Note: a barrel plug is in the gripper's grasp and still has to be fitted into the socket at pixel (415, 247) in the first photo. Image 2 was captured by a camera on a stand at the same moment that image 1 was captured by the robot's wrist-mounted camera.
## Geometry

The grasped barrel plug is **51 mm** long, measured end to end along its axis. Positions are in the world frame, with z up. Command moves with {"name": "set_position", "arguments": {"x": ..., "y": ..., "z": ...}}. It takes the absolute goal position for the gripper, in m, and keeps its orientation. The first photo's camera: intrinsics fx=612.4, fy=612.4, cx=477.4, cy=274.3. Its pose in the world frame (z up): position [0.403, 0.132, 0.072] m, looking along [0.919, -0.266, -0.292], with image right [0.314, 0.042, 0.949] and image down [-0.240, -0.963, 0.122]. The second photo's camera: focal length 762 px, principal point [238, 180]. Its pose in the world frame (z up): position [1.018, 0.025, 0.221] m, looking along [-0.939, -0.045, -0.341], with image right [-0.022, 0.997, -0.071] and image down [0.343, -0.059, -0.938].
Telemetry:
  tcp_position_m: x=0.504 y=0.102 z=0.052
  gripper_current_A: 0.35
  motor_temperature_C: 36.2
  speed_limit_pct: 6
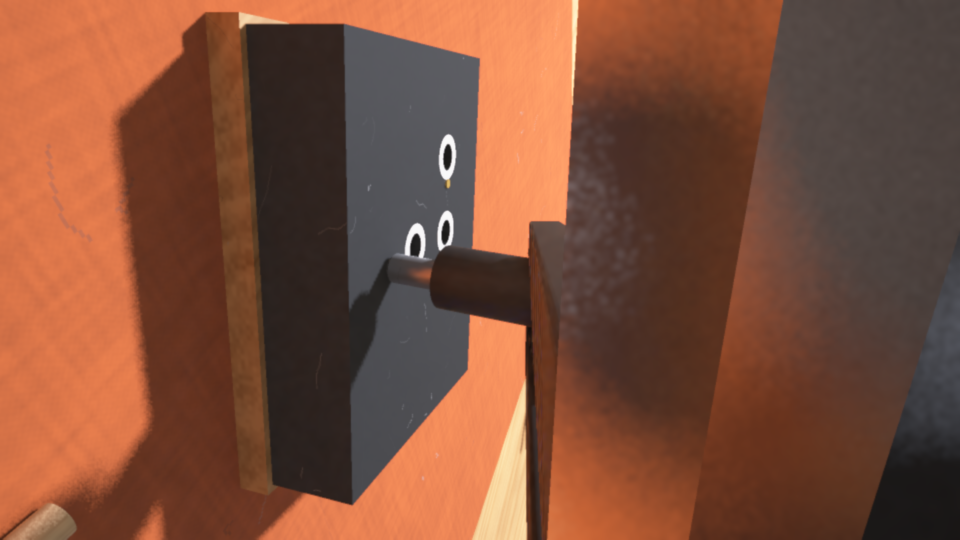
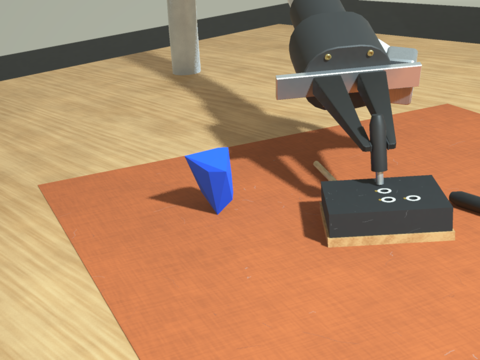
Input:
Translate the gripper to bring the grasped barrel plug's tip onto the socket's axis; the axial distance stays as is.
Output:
{"name": "set_position", "arguments": {"x": 0.515, "y": 0.103, "z": 0.052}}
